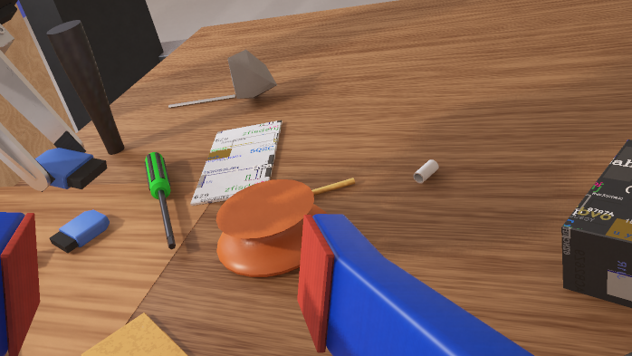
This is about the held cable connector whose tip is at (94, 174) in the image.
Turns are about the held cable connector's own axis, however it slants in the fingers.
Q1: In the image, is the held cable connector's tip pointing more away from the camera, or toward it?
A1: Toward

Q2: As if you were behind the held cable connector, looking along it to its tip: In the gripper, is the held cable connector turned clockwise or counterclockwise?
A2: Counterclockwise
